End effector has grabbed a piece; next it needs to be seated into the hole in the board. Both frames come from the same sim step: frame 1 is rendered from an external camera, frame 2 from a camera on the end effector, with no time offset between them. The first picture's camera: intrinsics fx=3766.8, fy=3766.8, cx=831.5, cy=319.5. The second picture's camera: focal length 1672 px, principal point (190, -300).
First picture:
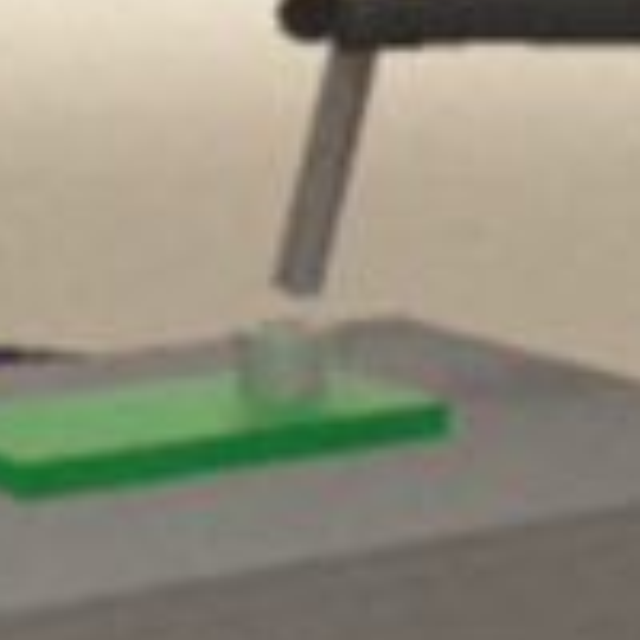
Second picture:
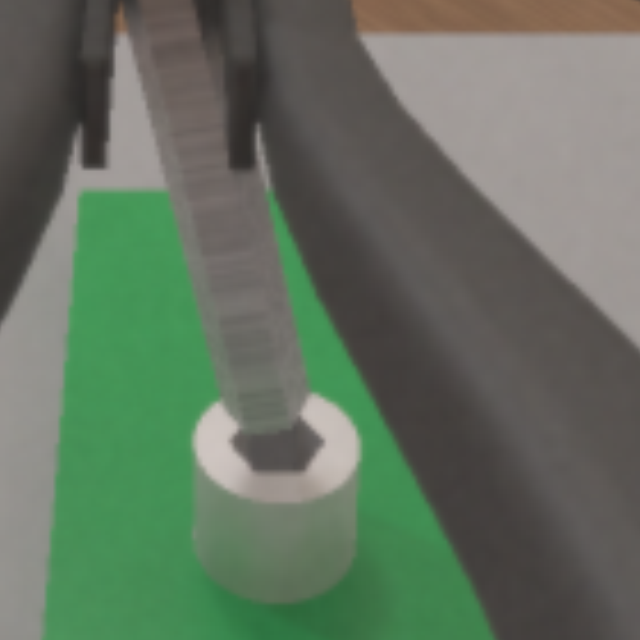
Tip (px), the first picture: (295, 291)
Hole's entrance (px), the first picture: (282, 326)
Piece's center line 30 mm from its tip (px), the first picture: (349, 72)
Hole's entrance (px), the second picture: (276, 442)
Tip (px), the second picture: (267, 404)
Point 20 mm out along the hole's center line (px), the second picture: (283, 207)
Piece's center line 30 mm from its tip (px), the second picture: (190, 78)
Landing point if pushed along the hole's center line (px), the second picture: (266, 456)
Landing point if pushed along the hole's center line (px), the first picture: (295, 326)
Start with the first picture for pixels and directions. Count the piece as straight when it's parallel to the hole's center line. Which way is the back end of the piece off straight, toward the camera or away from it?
Toward the camera, by 5°.
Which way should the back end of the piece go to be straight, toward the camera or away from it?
Away from the camera, by 5°.
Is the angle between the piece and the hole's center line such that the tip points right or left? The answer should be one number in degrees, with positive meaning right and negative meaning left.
-14
